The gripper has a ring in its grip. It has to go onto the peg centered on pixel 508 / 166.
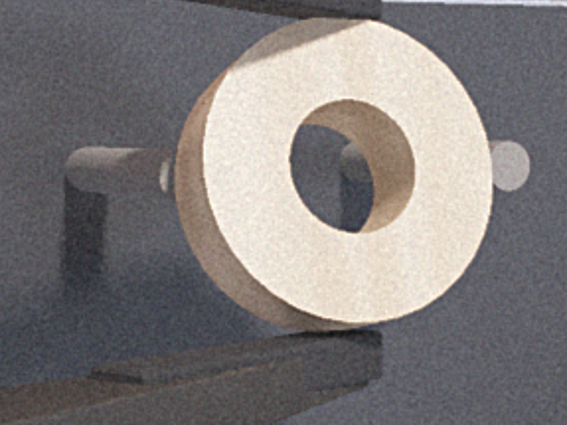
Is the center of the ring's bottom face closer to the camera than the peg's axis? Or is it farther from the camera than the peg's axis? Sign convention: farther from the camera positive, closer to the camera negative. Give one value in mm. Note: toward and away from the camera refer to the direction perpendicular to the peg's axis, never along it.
-28.2
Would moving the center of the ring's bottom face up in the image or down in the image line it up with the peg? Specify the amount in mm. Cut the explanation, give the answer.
up, 3.6 mm
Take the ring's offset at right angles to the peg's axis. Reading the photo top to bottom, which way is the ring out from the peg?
Toward the bottom
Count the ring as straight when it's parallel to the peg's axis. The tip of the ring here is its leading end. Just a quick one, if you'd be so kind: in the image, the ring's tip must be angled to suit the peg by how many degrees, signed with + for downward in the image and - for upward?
-13°
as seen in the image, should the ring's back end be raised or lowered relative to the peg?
it should be lowered.
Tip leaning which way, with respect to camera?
Away from the camera.
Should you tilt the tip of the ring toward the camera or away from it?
toward
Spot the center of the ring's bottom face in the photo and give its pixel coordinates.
[315, 186]
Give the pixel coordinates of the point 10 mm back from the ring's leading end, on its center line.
[348, 168]
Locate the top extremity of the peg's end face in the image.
[510, 141]
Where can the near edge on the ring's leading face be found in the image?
[174, 182]
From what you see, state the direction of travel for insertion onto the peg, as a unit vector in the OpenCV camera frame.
[-0.41, -0.02, 0.91]
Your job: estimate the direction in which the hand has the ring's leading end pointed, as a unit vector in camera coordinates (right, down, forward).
[-0.36, 0.20, 0.91]
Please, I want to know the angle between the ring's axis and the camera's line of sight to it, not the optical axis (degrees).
24°
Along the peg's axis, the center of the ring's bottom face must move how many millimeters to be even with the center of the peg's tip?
3.9 mm
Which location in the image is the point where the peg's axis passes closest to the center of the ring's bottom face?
[525, 166]
